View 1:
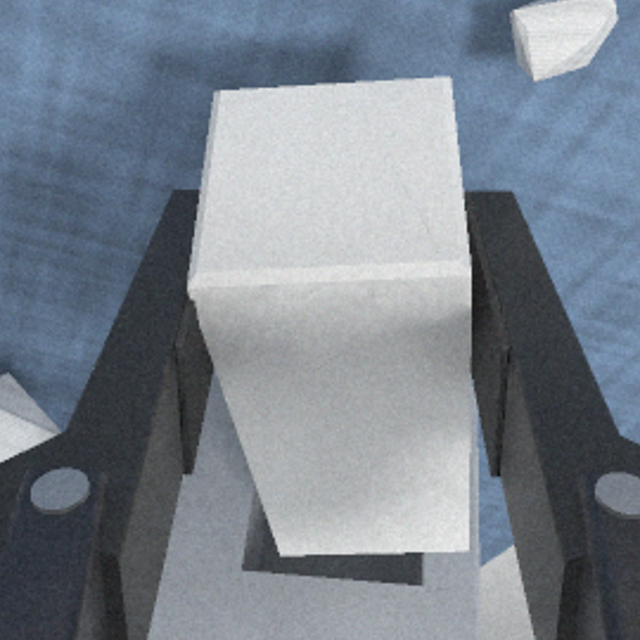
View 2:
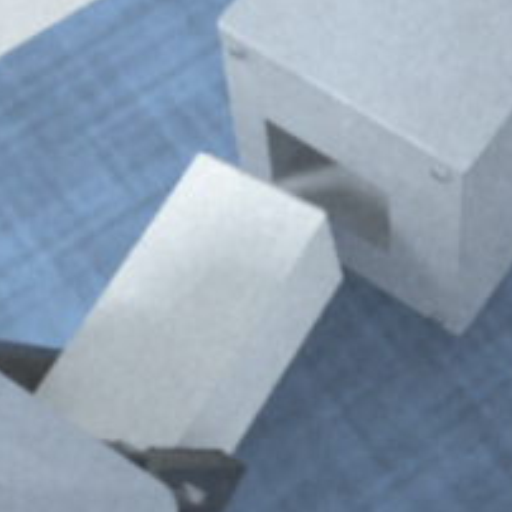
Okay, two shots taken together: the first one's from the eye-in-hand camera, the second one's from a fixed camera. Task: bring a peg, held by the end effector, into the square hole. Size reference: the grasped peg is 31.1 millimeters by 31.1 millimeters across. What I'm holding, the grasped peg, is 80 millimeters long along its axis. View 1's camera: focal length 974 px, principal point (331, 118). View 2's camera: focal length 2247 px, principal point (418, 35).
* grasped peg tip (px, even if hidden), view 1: (372, 465)
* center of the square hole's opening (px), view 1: (339, 487)
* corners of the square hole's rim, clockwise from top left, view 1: (265, 401), (427, 413), (422, 586), (241, 570)
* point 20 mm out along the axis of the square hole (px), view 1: (336, 441)
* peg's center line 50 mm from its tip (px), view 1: (349, 308)
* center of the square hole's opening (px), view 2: (328, 188)
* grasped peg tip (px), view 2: (275, 212)
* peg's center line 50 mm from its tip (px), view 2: (147, 406)
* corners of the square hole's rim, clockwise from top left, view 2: (264, 117), (388, 193), (390, 256), (272, 183)
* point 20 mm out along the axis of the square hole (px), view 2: (273, 258)
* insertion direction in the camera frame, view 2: [0.56, -0.72, 0.41]
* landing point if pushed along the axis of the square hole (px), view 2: (305, 174)
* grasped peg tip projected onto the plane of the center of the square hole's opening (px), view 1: (372, 490)

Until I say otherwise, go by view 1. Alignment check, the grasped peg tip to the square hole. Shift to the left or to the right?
left

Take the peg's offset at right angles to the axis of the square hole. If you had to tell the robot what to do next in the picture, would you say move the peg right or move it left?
I'd say move it left.

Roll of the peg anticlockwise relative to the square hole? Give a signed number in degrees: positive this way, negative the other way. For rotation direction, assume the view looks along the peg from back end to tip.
+5

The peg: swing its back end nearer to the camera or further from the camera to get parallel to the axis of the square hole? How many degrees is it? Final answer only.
nearer, 2°

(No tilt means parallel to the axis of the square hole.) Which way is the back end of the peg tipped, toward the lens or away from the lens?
Away from the lens

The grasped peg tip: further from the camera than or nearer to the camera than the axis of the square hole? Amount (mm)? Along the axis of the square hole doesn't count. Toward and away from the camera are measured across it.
0 mm

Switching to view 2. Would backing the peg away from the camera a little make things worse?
Yes

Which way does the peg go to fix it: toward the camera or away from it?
Toward the camera, 2 mm.
